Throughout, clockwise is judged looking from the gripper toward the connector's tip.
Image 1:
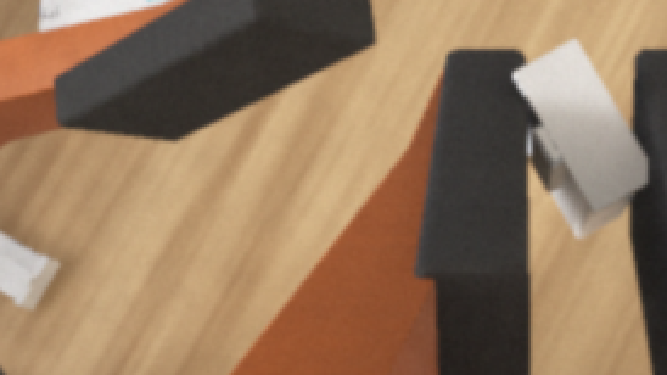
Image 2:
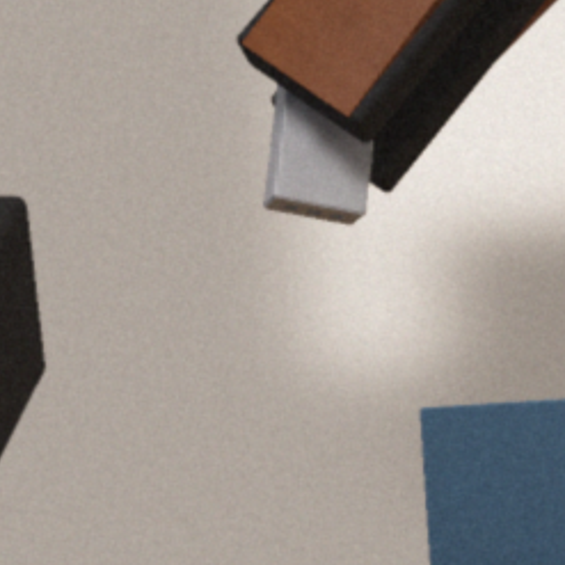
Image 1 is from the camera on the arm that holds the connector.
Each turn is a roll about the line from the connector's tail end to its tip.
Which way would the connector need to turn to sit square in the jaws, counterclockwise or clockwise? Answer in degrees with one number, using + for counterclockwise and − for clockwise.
-29

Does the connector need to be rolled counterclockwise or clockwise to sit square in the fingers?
Clockwise
